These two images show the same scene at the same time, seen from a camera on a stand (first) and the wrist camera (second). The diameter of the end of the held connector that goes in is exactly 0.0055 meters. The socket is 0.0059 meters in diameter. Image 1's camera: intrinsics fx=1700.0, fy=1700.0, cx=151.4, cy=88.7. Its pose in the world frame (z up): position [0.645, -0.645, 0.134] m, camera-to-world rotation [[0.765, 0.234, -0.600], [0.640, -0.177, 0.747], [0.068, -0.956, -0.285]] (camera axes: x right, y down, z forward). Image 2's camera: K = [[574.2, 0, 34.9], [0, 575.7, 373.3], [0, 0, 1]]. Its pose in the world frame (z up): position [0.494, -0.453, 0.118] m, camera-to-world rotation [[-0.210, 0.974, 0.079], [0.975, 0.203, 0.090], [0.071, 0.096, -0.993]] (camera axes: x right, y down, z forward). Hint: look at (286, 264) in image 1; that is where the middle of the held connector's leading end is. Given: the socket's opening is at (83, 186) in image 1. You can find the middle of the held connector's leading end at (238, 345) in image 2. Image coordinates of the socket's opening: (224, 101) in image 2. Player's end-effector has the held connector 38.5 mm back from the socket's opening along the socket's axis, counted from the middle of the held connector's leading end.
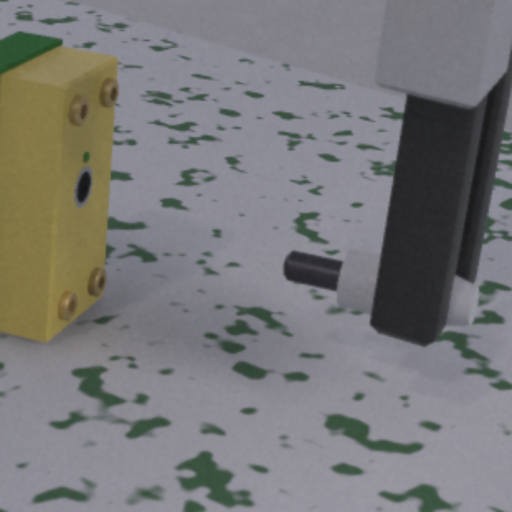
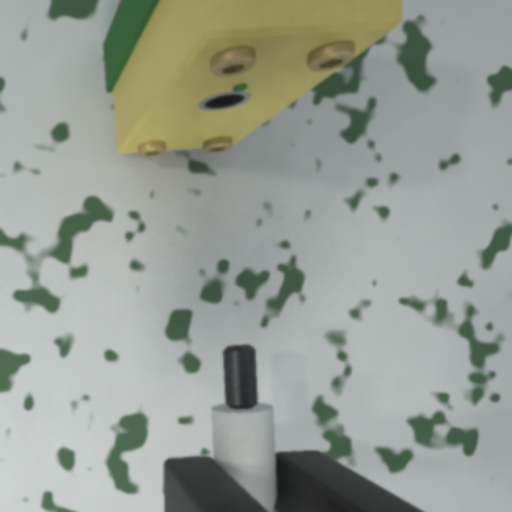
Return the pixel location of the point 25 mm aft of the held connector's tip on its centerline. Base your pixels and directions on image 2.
(245, 484)

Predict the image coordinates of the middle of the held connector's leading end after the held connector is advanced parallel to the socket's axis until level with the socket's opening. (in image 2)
(228, 117)

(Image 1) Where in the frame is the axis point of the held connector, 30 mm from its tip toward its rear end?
(452, 301)

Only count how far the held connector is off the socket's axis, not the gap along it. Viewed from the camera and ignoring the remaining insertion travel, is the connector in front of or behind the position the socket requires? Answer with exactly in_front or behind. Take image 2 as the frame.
behind

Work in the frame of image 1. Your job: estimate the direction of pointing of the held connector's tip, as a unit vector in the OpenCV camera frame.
[-0.92, -0.17, 0.36]

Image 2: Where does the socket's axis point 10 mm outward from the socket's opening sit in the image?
(227, 168)

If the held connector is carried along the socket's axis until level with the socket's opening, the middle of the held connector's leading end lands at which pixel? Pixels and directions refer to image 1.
(90, 221)

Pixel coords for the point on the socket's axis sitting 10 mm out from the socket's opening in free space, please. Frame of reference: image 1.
(133, 197)

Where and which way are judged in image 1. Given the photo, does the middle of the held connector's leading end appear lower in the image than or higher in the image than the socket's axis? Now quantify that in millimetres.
Lower, 5.9 mm

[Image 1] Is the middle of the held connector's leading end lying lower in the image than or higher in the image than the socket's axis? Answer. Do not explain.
Lower
